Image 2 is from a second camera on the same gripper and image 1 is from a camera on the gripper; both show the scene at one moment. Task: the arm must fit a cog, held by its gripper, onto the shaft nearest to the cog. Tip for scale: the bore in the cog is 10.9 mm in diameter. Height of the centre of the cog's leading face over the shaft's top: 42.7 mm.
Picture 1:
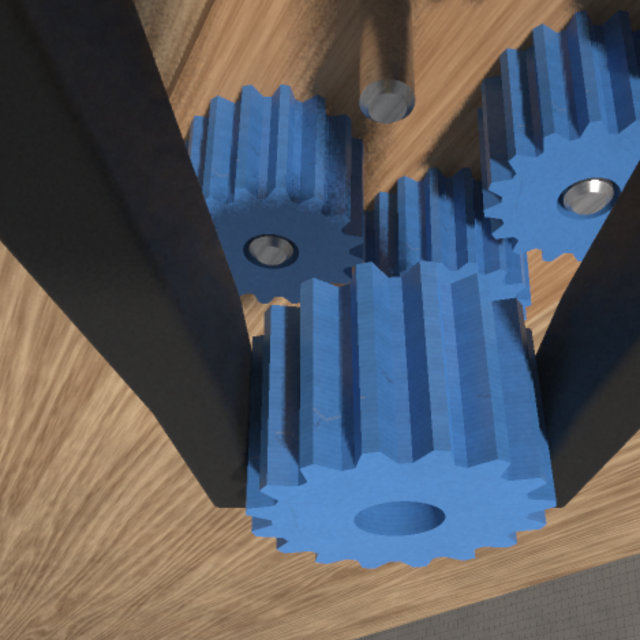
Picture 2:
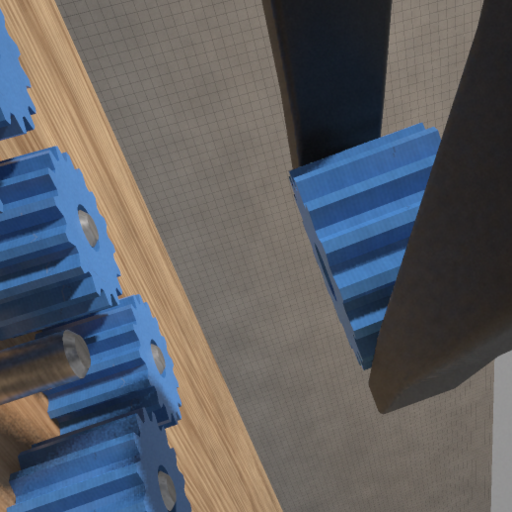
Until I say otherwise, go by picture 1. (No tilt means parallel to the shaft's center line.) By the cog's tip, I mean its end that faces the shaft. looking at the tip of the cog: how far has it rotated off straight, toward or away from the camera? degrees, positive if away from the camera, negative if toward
+4°

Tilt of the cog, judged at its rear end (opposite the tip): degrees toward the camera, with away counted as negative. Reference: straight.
4°

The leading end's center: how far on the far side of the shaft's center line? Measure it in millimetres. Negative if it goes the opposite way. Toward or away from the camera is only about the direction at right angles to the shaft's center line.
-0.7

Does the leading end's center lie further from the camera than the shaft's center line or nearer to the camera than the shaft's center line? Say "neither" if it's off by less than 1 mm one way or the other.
neither
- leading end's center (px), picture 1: (390, 352)
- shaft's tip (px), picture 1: (387, 108)
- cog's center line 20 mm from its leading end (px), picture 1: (398, 490)
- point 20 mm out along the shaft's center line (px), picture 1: (388, 215)
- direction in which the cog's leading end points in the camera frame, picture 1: [-0.02, -0.90, 0.43]
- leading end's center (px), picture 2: (325, 272)
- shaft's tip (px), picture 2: (82, 351)
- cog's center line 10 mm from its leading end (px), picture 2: (378, 251)
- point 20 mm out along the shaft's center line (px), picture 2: (199, 314)
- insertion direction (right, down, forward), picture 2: [-0.94, 0.31, -0.12]
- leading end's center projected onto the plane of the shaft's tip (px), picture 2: (81, 350)
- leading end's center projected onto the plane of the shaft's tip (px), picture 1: (387, 105)
